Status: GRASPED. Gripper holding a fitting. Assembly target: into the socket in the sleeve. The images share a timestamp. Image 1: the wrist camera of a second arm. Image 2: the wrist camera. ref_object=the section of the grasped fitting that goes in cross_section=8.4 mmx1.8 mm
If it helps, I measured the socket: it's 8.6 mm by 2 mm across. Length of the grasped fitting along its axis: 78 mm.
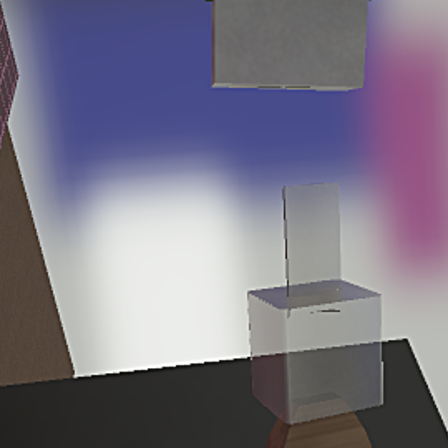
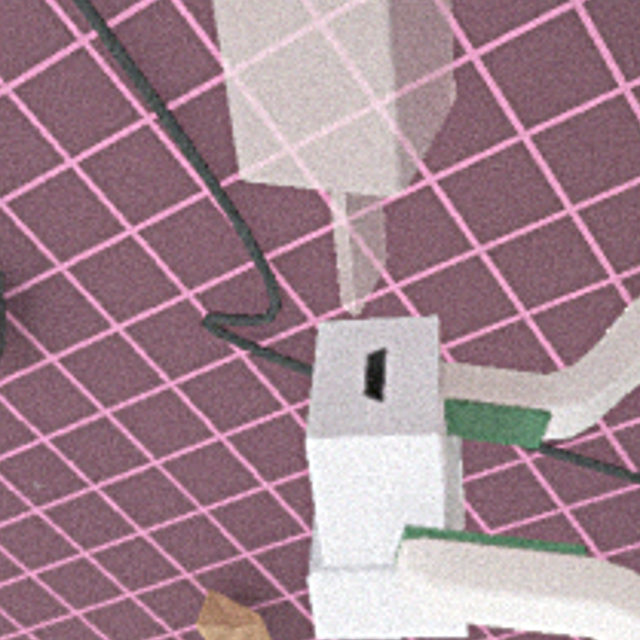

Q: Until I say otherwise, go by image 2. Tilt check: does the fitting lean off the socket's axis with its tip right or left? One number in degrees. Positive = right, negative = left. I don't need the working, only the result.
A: -0.4
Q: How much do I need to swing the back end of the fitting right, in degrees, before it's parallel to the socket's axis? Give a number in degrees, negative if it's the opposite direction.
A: -0.4
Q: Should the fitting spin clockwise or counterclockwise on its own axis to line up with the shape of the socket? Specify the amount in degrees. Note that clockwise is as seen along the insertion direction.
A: Counterclockwise, 16.4 degrees
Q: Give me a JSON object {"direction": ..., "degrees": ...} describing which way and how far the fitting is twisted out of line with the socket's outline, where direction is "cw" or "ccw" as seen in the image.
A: {"direction": "cw", "degrees": 16.4}
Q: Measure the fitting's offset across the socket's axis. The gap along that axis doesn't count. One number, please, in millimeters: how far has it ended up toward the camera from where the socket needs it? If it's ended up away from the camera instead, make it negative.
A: +3.8 mm
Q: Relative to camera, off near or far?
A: Near
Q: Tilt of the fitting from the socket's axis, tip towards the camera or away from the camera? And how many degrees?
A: Away, 3.9 degrees
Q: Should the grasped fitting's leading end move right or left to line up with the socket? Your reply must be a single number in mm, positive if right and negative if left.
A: 0.3
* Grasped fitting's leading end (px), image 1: (308, 184)
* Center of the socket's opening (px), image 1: (283, 87)
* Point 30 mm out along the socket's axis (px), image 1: (278, 308)
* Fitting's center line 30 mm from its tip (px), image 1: (315, 391)
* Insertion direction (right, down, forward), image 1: [0.02, -0.97, -0.26]
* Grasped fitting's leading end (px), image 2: (362, 287)
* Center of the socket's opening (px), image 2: (375, 374)
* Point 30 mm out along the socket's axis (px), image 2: (346, 84)
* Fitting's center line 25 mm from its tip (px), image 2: (338, 23)
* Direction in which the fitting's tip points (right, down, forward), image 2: [0.14, 0.74, 0.66]
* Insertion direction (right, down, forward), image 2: [0.15, 0.78, 0.60]
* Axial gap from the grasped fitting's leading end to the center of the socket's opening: 12.5 mm
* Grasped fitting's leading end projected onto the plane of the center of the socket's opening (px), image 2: (374, 399)
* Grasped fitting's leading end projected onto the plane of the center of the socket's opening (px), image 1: (312, 87)
